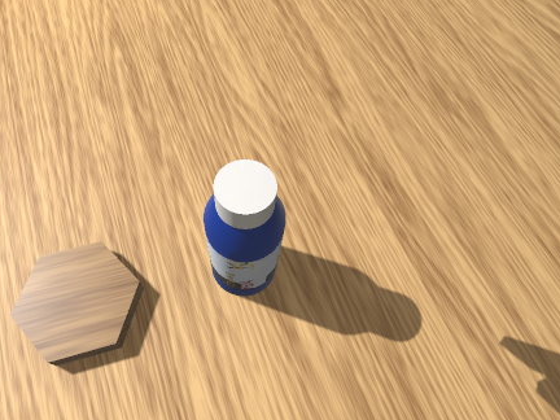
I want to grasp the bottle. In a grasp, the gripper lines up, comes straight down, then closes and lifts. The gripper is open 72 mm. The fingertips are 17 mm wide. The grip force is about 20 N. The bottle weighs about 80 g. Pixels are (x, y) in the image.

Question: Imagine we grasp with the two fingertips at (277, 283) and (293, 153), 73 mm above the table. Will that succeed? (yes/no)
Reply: no
